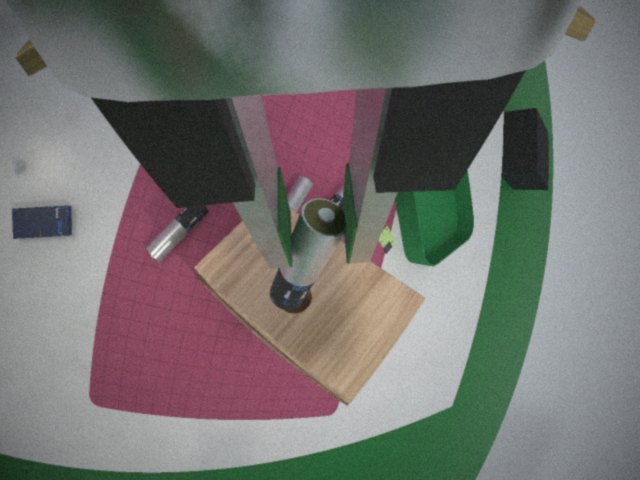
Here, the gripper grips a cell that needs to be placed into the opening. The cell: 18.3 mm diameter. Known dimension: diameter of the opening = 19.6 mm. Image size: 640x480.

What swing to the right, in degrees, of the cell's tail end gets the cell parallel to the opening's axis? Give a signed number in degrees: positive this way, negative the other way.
-21
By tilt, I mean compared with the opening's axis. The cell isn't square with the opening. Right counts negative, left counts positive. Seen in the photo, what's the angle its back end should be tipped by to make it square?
21°
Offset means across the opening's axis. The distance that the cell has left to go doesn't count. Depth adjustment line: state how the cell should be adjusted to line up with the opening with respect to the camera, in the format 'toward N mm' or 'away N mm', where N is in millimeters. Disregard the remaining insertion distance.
away 2 mm
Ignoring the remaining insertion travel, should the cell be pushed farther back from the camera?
Yes.
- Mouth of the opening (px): [294, 297]
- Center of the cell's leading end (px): [286, 294]
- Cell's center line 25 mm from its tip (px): [298, 271]
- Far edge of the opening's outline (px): [289, 282]
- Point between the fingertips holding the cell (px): [317, 238]
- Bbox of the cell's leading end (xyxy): [269, 279, 303, 310]
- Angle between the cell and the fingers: 24°
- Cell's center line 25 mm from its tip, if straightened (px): [279, 275]
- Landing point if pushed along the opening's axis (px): [289, 302]
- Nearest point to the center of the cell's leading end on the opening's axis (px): [292, 288]
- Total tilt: 21°
